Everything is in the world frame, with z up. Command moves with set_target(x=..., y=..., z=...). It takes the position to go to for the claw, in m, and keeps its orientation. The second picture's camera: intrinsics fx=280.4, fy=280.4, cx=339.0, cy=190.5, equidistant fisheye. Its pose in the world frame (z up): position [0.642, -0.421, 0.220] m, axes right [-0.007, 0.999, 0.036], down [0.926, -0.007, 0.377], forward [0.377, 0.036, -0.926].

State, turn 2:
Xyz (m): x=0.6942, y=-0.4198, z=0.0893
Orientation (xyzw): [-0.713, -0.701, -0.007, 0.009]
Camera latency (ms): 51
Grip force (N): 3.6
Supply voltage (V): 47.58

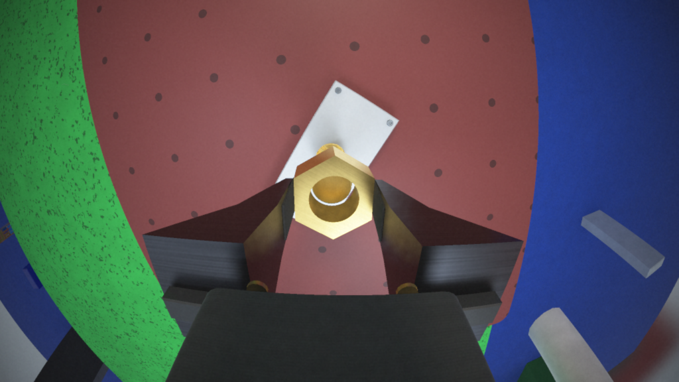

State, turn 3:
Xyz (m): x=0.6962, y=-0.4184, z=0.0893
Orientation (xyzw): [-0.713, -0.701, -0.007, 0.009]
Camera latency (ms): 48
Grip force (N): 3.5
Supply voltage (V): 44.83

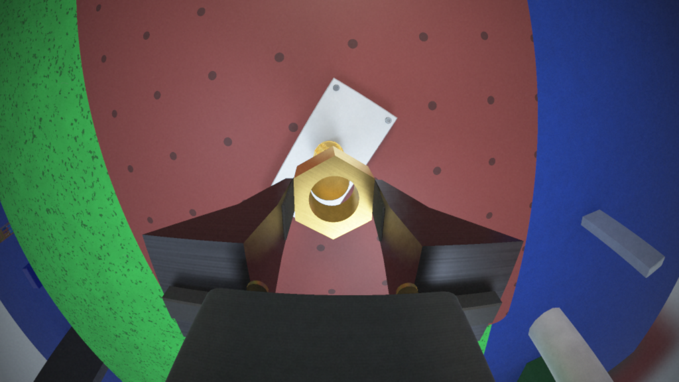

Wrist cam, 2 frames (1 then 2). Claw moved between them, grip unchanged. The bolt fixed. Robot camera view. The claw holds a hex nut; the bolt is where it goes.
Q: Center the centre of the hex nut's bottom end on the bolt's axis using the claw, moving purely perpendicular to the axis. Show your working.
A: Now at x=0.6962, y=-0.4184, z=0.0893
Move by x=0.0001, y=-0.0016, z=0.0000
x: 0.6962 + 0.0001 = 0.6963
y: -0.4184 - 0.0016 = -0.4200
z: 0.0893 + 0.0000 = 0.0893
=> set_target(x=0.6963, y=-0.4200, z=0.0893)

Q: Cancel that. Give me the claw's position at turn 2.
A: x=0.6942, y=-0.4198, z=0.0893
